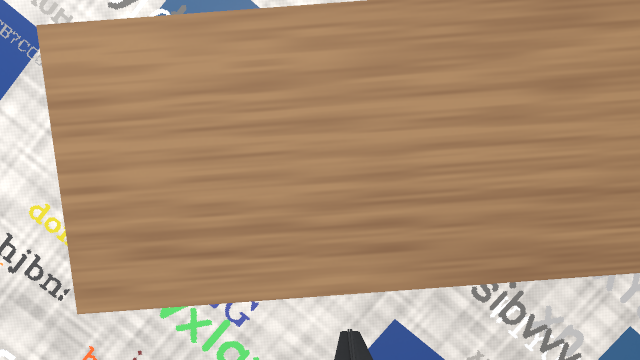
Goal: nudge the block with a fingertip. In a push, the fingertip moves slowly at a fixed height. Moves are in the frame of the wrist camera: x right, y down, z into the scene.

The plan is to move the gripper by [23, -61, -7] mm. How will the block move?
It slides, and turns counterclockwise by about 25° (seen from above).
